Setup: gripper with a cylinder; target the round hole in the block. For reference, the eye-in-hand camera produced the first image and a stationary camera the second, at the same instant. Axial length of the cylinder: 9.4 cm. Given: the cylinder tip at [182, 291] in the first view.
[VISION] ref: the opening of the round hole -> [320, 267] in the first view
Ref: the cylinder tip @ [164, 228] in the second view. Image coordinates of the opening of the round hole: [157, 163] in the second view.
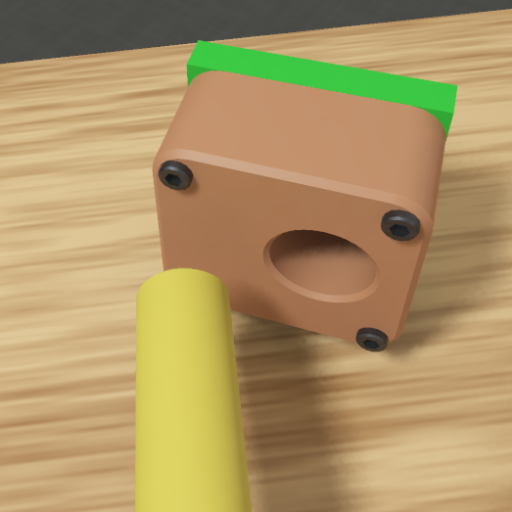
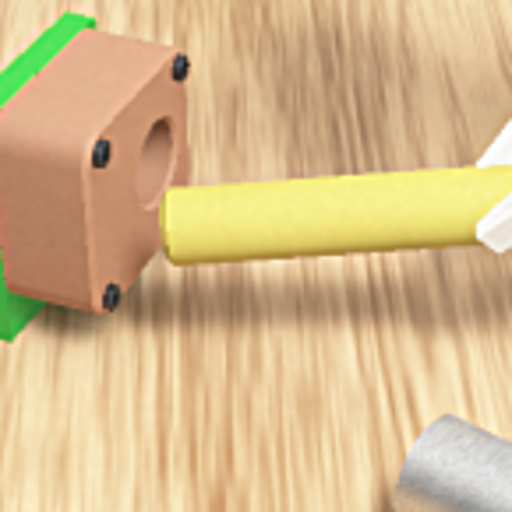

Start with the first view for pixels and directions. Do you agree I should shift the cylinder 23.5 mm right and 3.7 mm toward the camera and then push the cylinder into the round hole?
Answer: No. Swing the cylinder's back end 20° left and 10° away from the camera, pivoting on its tip. Then make that move, and push it straight in.
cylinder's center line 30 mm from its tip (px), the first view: [189, 440]
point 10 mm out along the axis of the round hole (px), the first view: [309, 311]
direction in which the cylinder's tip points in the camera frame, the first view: [-0.03, -0.65, 0.76]
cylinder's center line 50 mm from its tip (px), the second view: [390, 212]
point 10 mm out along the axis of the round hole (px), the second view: [197, 171]
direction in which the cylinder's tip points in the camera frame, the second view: [-1.00, 0.07, 0.02]
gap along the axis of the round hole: 12.8 mm
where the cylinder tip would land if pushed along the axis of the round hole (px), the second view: [112, 215]
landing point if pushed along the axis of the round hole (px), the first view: [202, 239]
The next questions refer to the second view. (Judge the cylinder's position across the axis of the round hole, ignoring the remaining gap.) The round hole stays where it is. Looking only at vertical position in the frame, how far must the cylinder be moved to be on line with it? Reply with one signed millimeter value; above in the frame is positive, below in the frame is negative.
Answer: +14.1 mm
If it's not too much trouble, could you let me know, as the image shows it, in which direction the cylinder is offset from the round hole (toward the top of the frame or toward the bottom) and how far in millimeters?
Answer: Toward the bottom of the frame, 14.1 mm
